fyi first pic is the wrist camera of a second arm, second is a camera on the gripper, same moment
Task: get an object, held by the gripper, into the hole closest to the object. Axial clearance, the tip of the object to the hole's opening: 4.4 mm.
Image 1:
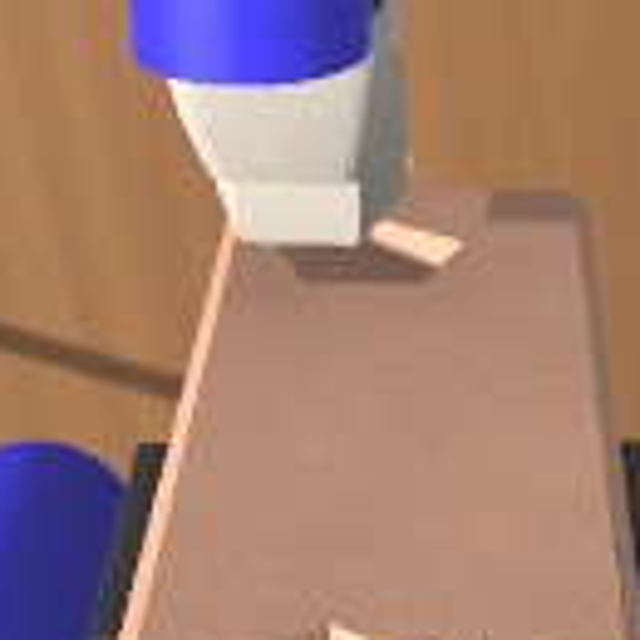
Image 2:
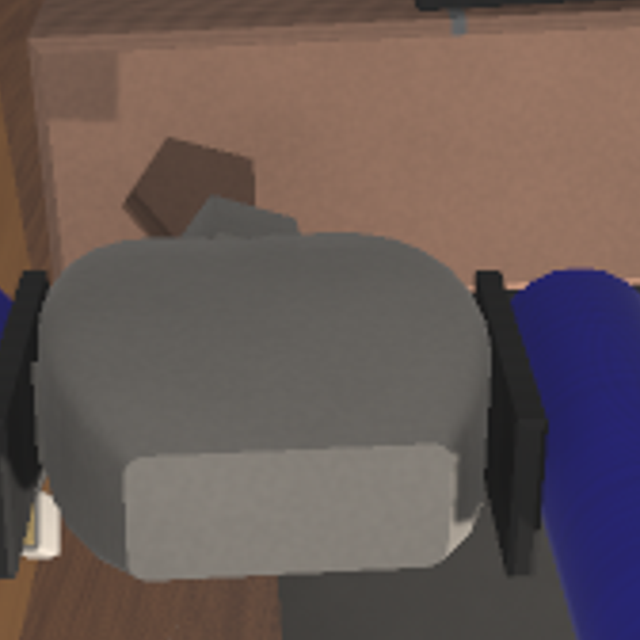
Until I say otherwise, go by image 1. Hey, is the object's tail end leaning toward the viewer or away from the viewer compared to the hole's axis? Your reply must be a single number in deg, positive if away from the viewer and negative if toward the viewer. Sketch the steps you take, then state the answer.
Leading end at (307, 209)
10 mm back along its center line: (302, 67)
If it were straight, that would be at (303, 62)
The difference has a component of 4.2 px toward the viewer
At about 4.51 px/mm, that's 4.2 / 4.51 = 0.9 mm
Its tail end leans asin(0.9 / 10) = 5° that way, so its leading end points away from the viewer
=> -5
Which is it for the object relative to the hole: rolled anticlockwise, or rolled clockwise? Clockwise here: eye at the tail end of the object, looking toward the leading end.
clockwise
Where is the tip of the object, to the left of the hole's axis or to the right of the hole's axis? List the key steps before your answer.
Leading end at (307, 209), hole at (367, 252)
Gap along the axis ≈ 4.4 mm
Pushed straight in, it lands at (308, 270)
Its miss has a component of 58.8 px to the left
Scale that way ≈ 14.54 px/mm
Offset = 58.8 / 14.54 = 4.0 mm
=> left
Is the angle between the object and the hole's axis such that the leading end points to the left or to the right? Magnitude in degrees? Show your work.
Leading end at (307, 209)
10 mm back along its center line: (302, 67)
If it were straight, that would be at (303, 62)
The difference has a component of 0.4 px to the left
At about 15.43 px/mm, that's 0.4 / 15.43 = 0.0 mm
Its tail end leans asin(0.0 / 10) = 0° that way
=> 0 degrees
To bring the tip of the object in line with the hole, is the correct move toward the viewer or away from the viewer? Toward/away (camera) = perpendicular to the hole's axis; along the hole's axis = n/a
away
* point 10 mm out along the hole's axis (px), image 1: (365, 112)
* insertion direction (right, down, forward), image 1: [0.00, 0.87, 0.49]
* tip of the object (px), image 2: (234, 258)
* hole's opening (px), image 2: (195, 203)
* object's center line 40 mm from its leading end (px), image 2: (278, 463)
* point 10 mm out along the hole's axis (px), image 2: (191, 243)
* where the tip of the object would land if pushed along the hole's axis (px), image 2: (235, 240)
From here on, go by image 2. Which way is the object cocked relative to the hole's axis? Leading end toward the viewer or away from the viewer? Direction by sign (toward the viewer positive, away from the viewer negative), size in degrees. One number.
-1
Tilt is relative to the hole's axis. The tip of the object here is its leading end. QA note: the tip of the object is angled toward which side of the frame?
Left
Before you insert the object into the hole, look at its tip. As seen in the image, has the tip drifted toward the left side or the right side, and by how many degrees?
The left side, 5 degrees
